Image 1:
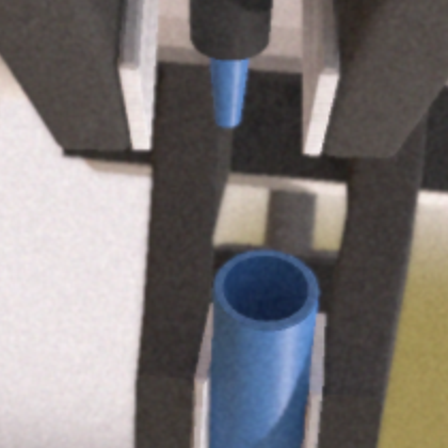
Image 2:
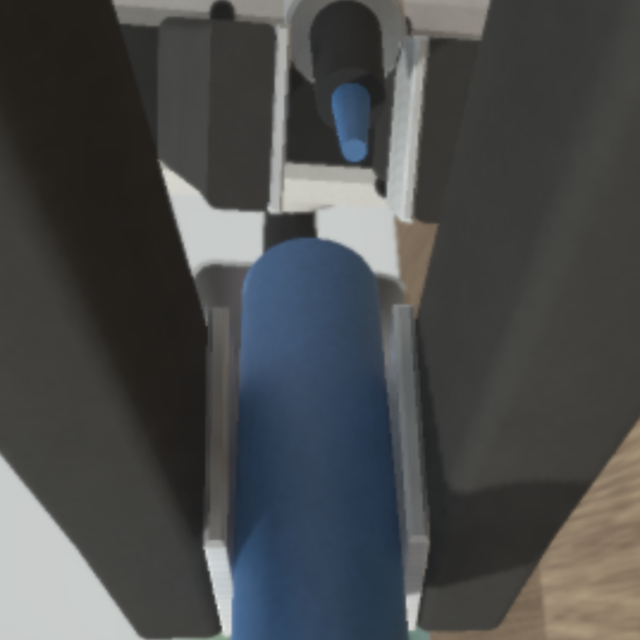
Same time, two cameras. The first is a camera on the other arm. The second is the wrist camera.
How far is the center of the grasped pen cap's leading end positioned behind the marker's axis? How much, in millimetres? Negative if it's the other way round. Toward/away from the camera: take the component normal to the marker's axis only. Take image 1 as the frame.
0.0
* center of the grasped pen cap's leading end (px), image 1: (265, 287)
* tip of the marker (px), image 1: (227, 119)
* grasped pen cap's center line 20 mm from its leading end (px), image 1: (259, 389)
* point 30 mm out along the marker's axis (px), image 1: (222, 306)
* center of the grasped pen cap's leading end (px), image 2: (310, 293)
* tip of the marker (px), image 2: (354, 150)
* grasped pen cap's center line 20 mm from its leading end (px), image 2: (314, 438)
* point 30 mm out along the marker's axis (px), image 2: (367, 320)
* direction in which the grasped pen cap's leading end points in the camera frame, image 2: [-0.04, -0.75, 0.66]
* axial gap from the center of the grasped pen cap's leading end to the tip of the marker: 26.2 mm
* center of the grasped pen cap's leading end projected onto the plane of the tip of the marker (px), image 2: (306, 148)
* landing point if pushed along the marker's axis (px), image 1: (276, 121)
